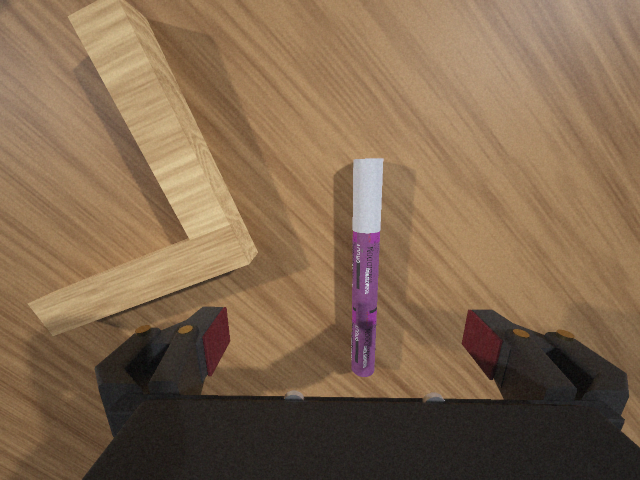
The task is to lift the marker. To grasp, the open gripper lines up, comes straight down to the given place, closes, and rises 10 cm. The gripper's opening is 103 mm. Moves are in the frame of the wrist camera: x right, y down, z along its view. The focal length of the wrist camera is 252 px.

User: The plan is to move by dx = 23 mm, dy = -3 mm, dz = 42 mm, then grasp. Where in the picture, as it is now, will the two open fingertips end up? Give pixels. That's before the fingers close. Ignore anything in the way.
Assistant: (290, 295) and (461, 297)

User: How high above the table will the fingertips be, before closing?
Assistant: 16 mm

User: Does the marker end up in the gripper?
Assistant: No.
